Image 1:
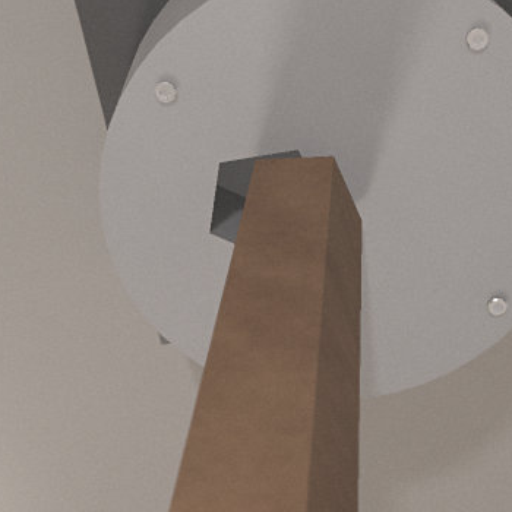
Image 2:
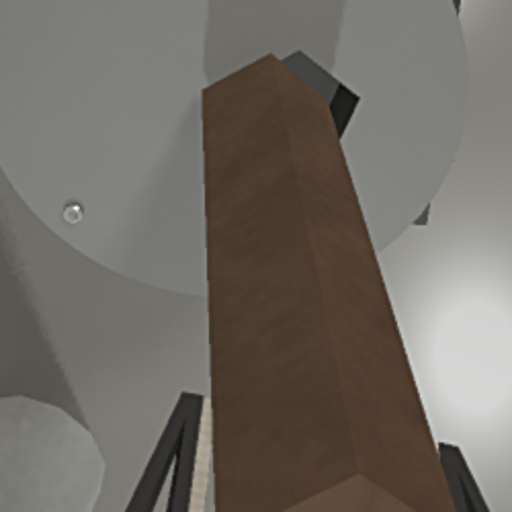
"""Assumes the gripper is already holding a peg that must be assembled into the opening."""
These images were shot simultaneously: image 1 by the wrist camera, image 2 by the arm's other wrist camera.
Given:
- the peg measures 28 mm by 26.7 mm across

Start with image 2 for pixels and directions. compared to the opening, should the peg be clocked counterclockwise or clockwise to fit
counterclockwise

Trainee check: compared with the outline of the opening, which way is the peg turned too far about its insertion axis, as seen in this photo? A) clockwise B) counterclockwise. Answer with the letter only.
A

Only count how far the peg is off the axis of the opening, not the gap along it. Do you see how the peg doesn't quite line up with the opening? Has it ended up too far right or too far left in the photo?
It's ended up too far left.

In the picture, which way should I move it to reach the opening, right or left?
right

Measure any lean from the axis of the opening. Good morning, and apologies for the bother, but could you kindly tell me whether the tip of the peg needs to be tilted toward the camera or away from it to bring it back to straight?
Toward

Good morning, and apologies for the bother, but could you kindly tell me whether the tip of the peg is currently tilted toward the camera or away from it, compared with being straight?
Away

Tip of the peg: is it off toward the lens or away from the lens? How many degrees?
Away from the lens, 2°

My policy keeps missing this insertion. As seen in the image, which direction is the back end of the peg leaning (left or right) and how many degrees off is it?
Right, 7 degrees

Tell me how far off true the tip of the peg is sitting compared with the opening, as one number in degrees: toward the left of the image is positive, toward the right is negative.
7°

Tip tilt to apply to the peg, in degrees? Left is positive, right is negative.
-7°
